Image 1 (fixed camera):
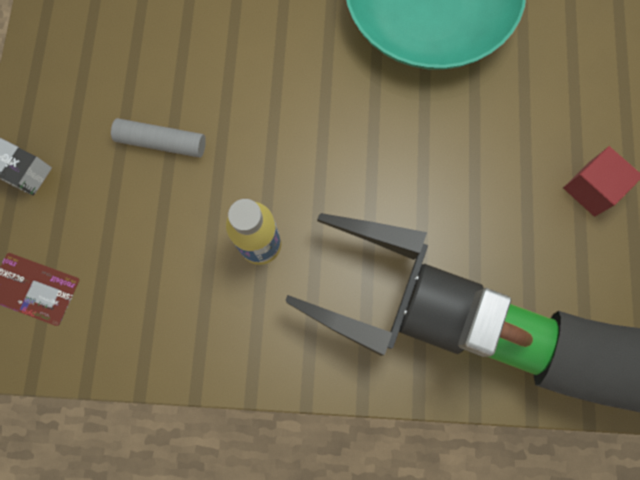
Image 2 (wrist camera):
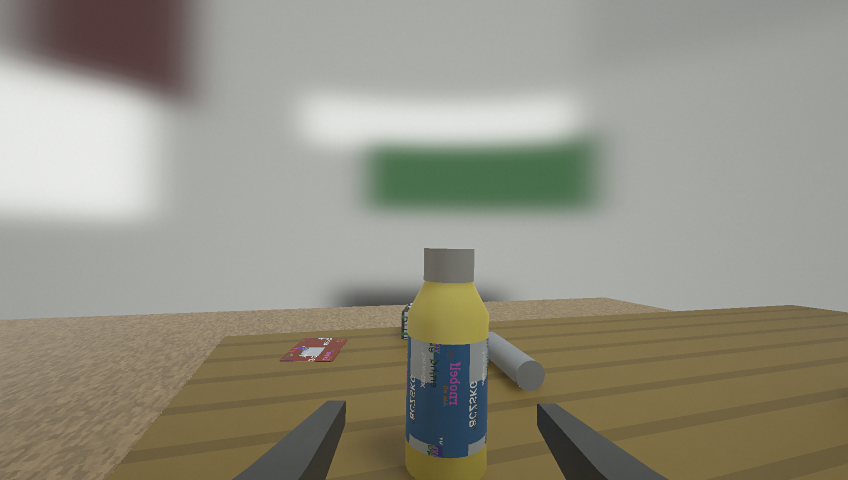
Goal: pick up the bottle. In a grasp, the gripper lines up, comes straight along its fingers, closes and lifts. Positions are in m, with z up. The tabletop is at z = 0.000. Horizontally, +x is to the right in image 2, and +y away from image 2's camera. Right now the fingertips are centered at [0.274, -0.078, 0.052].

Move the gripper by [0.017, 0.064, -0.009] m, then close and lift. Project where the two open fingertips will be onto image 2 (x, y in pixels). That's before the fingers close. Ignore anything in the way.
[397, 376] and [531, 378]

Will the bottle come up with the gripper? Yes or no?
Yes

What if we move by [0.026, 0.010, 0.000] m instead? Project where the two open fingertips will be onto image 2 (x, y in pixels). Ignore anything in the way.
[409, 401] and [588, 403]

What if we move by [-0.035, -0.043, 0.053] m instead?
[200, 295] and [468, 299]

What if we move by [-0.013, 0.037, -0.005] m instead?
[336, 386] and [489, 389]

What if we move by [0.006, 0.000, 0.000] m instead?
[359, 411] and [550, 414]

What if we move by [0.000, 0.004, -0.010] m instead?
[347, 431] and [533, 434]

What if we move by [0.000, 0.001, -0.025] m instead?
[346, 470] and [536, 472]

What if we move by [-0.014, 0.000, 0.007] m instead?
[311, 393] and [503, 396]

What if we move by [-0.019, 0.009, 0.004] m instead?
[307, 390] and [487, 393]
